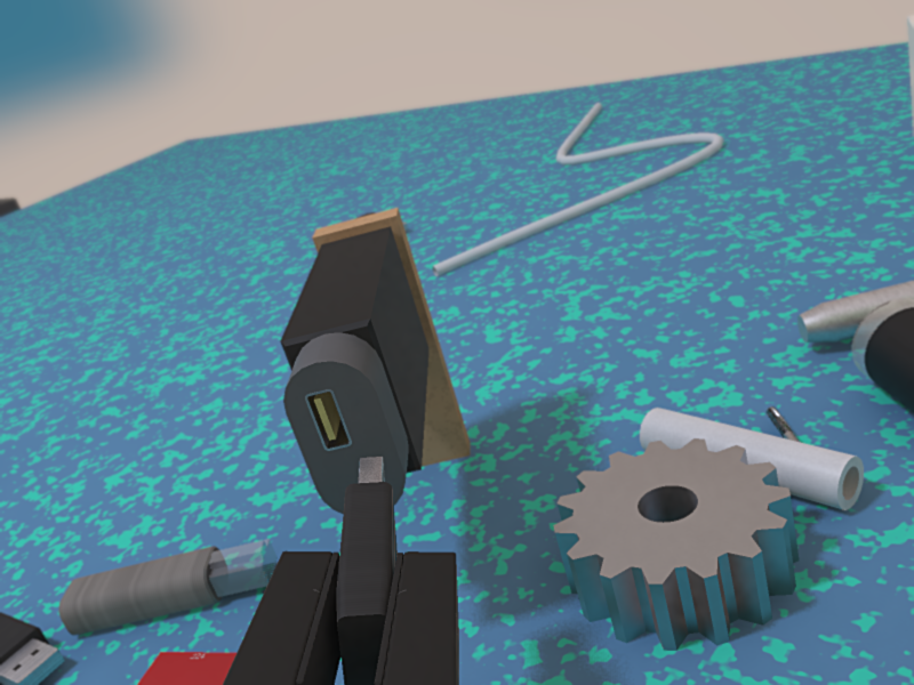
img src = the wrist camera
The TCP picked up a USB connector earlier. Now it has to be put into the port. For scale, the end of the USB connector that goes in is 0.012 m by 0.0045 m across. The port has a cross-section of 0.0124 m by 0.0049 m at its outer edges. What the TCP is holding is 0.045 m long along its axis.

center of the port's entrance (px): (328, 420)
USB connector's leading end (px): (373, 482)
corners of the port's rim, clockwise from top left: (306, 396), (330, 390), (350, 443), (326, 449)
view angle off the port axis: 31°
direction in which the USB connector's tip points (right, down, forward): [-0.06, -0.44, 0.89]
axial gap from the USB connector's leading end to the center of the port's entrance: 7.7 mm
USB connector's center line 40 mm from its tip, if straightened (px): (351, 627)
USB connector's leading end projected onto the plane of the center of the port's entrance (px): (376, 461)
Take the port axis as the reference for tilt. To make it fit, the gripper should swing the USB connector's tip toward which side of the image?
Right
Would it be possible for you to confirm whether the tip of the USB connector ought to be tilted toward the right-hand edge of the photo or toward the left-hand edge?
It ought to be tilted toward the right-hand edge.
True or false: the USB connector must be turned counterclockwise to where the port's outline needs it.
True
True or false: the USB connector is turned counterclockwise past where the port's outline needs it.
False
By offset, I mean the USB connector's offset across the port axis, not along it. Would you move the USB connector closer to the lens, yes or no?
Yes
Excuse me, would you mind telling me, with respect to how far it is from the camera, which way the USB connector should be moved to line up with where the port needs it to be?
Nearer the camera
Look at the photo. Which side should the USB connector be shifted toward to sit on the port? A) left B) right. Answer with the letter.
A
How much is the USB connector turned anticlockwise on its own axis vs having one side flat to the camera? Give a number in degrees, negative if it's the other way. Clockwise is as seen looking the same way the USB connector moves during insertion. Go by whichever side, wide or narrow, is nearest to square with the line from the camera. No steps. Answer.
6
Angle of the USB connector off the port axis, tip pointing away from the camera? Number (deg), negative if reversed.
-1
